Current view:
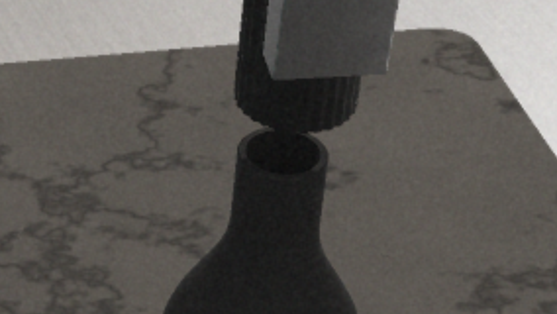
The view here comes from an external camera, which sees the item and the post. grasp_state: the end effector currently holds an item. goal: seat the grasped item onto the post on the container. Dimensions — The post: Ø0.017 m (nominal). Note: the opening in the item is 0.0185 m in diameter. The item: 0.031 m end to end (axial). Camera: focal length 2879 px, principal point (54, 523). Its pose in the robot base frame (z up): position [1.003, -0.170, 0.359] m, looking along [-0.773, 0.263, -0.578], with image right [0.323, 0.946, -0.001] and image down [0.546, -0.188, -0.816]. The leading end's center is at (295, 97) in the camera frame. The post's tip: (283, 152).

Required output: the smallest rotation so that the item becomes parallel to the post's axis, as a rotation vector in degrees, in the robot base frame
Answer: [0, 0, 0]
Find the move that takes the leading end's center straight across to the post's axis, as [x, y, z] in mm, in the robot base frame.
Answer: [3.0, -2.6, -0.4]
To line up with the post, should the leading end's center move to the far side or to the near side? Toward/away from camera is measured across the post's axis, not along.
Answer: near side
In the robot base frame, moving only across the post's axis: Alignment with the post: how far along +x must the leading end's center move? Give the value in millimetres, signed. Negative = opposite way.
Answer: 3.0
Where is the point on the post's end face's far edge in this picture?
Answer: (286, 126)
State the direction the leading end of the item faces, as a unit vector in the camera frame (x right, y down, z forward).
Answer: [-0.04, 0.73, 0.68]
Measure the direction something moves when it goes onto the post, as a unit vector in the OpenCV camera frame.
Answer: [-0.04, 0.73, 0.68]
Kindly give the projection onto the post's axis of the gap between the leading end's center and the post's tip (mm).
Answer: 9.7
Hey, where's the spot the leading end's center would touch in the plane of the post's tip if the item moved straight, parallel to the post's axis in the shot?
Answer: (290, 140)
